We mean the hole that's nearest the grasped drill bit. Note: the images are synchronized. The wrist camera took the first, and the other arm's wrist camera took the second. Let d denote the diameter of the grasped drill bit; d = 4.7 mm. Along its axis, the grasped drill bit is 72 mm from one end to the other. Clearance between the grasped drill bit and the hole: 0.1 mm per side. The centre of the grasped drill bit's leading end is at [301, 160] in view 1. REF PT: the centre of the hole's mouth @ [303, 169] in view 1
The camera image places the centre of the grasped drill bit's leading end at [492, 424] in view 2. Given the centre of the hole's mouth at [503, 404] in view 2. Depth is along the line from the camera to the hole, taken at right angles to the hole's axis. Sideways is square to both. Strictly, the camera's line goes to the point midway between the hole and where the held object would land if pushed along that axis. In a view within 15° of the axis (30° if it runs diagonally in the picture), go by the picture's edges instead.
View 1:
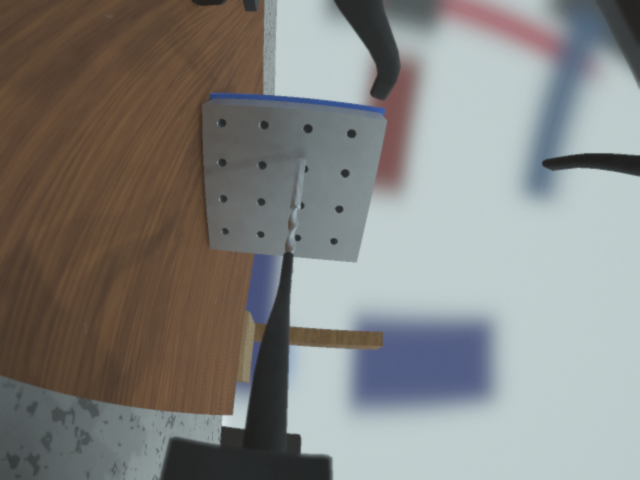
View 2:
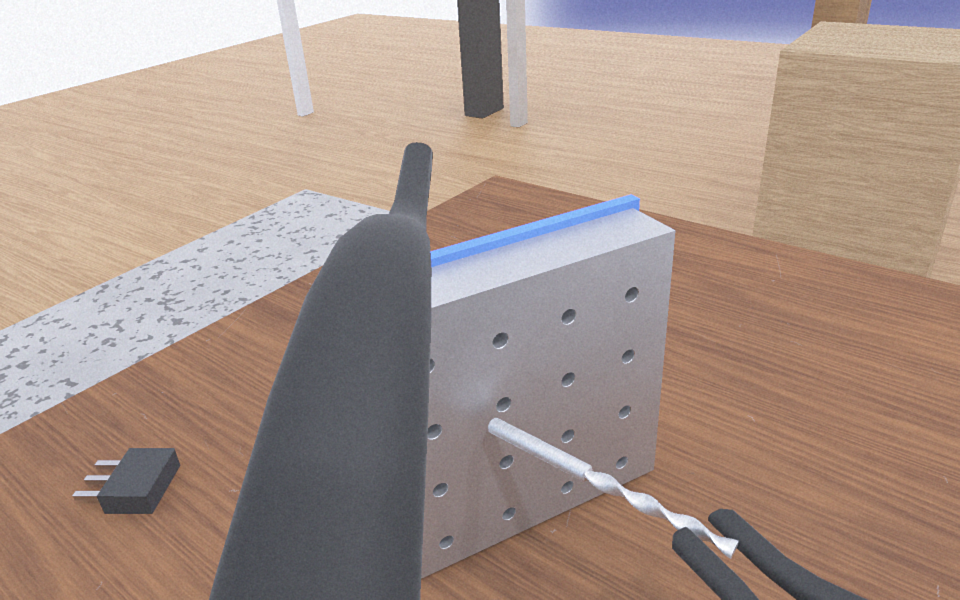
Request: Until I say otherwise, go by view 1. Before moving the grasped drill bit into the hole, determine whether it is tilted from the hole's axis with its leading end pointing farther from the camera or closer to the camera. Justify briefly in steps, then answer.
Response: If it were straight, the grasped drill bit would be seen about 20° from end-on
It's seen about 42° from end-on
Its tail end leans 42 - 20 = 22° farther from the camera, so its leading end points closer to the camera
Answer: Closer
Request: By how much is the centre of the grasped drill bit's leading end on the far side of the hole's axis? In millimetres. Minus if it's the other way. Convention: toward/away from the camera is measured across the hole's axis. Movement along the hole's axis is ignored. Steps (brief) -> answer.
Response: View 1: leading end at [301, 160], hole at [303, 169]
View 2: leading end at [492, 424], hole at [503, 404]
Let g be the gap along the axis, d the offset away from view 1's camera, and s the offset to the right in view 1
s ≈ -1.8 mm
In view 1 it looks -4.3 mm out along the axis: 0.37 g + 0.93 d + 0.01 s = -4.3
In view 2 it looks 1.9 mm out along the axis: 0.73 g + 0.36 d - 0.58 s = 1.9
Solving: g = 4.3 mm, d = -6.3 mm
Answer: -6.3
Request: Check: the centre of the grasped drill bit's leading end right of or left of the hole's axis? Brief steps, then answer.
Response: Leading end at [301, 160], hole at [303, 169]
Gap along the axis ≈ 4.3 mm
Pushed straight in, it lands at [301, 157]
Its miss has a component of 3.4 px left
Scale that way ≈ 1.86 px/mm
Offset = 3.4 / 1.86 = 1.8 mm
Answer: Left
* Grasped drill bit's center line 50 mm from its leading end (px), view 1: [291, 240]
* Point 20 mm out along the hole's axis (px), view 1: [301, 184]
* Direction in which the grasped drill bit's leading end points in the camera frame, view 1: [0.05, -0.83, 0.56]
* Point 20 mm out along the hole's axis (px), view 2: [540, 444]
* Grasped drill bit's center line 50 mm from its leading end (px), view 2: [648, 505]
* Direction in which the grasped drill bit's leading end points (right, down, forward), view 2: [-0.76, -0.30, 0.57]
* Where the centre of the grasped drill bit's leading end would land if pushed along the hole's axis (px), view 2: [485, 416]
